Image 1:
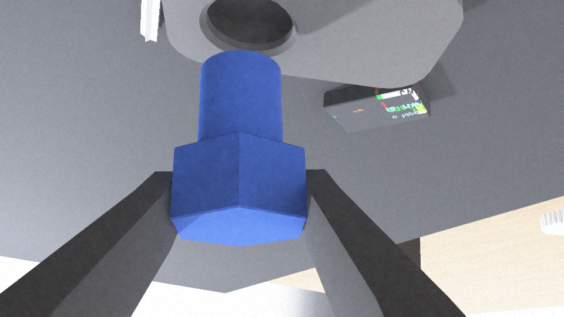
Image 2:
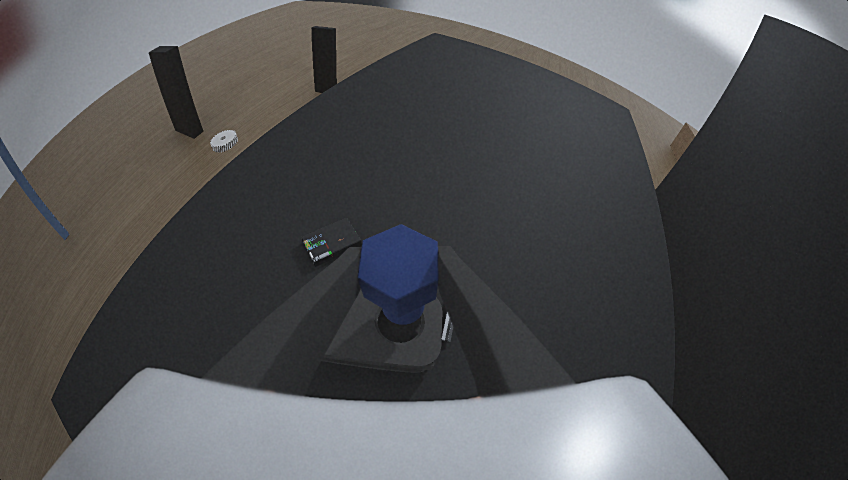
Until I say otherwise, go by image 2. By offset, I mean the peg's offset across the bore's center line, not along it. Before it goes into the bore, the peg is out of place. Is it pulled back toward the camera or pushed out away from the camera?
Pushed out

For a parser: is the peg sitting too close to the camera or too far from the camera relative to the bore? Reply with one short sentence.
It is too far from the camera.

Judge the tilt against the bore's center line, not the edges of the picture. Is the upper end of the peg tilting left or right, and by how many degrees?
Left, 7 degrees
